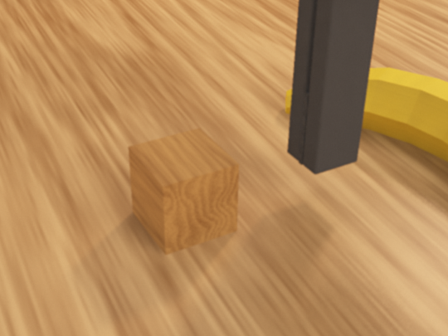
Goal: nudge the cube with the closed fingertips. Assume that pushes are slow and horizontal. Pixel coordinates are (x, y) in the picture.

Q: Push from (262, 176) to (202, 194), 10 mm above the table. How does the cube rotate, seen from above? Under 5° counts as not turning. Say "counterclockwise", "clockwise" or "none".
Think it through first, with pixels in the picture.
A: In the picture, it goes mostly left.
The center of mass is at (183, 189). Projected to the push's height, it's at (183, 200).
The push's line passes through the center of mass.
Pushing left, through the center of mass, slides it with almost no turn.
Answer: none
